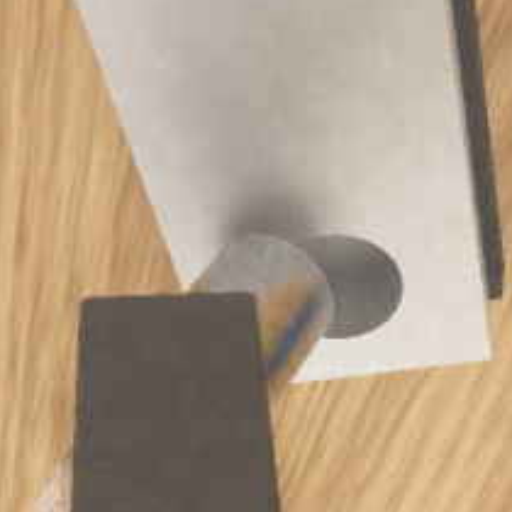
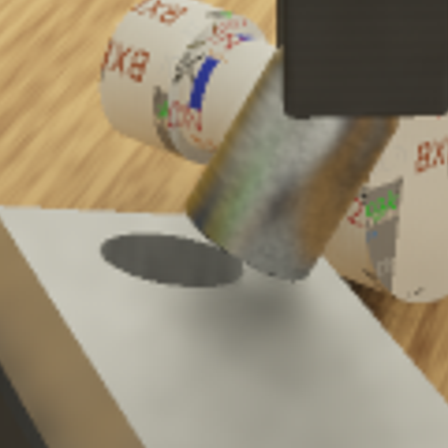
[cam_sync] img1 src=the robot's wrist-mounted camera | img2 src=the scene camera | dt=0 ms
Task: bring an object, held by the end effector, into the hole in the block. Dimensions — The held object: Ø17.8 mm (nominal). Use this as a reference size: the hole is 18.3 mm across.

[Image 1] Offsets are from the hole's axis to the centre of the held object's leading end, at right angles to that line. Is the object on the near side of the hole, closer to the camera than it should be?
Yes
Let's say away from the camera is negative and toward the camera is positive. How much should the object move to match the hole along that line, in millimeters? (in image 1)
-2.7 mm
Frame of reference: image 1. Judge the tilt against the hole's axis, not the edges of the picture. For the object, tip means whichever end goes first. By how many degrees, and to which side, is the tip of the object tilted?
20° to the right
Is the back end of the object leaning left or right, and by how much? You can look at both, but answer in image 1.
Left, 20°
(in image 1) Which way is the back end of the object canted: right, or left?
It's canted left.
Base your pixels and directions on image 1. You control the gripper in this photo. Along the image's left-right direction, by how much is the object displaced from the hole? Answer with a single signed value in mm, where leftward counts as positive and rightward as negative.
+8.4 mm
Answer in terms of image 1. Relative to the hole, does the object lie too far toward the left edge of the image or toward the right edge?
It lies too far toward the left edge.
